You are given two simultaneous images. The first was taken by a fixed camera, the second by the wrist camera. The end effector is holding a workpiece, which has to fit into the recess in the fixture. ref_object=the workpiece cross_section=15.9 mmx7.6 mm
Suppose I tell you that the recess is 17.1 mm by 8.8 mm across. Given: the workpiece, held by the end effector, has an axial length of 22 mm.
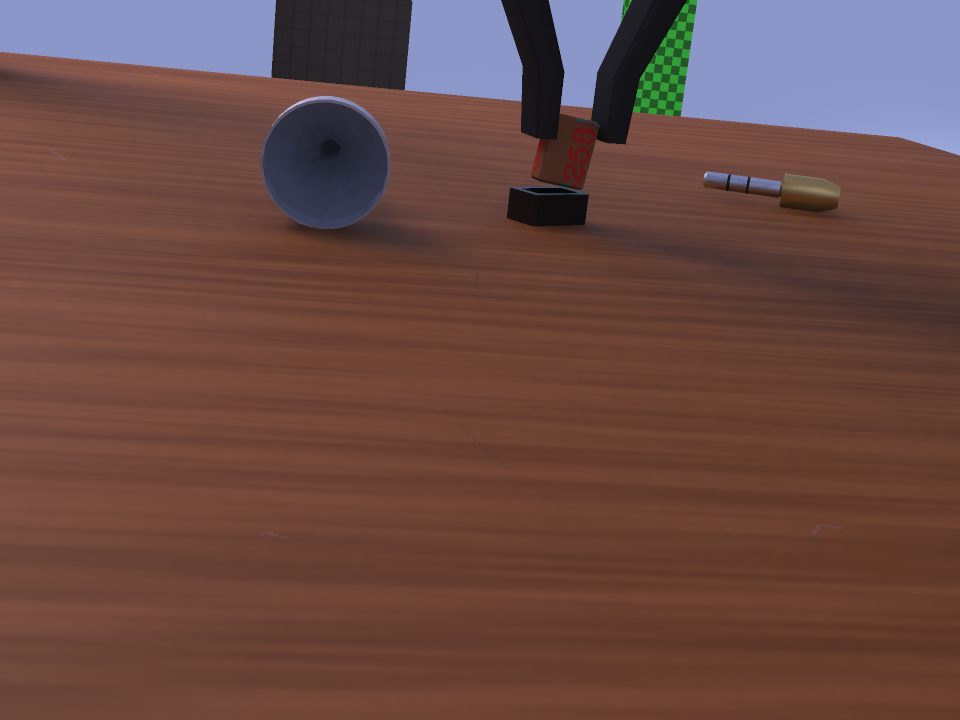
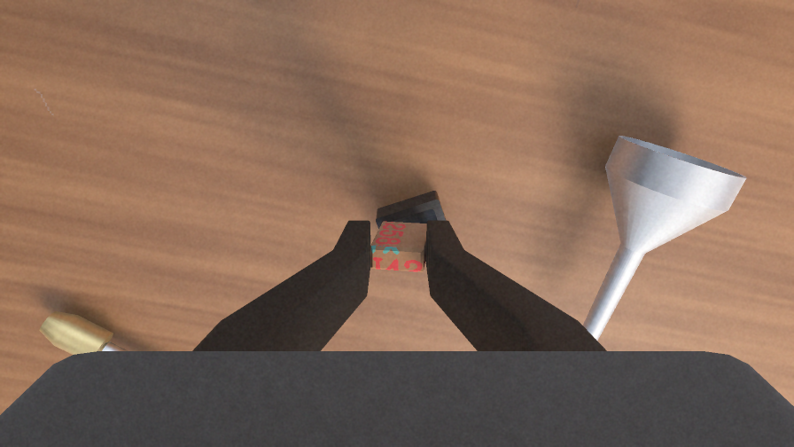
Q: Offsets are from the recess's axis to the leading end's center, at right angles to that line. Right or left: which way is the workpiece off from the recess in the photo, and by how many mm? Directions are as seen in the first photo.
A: Right, 1.8 mm
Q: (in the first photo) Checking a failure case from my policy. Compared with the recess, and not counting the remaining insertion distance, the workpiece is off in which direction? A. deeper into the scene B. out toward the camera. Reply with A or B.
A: A
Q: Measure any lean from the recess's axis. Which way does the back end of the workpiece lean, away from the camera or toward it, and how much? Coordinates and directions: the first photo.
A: Away from the camera, 3 degrees.
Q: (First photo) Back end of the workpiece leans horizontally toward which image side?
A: Right
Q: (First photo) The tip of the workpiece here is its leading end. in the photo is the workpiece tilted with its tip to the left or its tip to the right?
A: left
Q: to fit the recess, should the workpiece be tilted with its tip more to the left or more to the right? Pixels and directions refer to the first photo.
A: right
